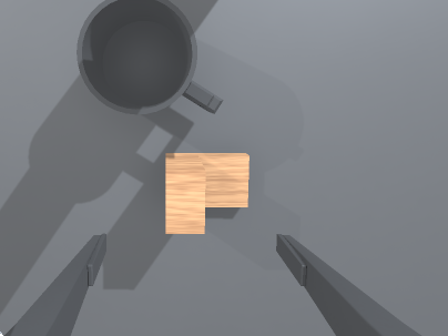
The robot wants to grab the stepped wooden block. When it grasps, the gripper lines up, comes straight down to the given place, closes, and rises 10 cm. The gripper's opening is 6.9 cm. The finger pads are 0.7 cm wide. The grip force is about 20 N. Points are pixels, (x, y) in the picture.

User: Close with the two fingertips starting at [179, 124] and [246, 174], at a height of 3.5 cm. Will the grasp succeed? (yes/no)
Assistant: no
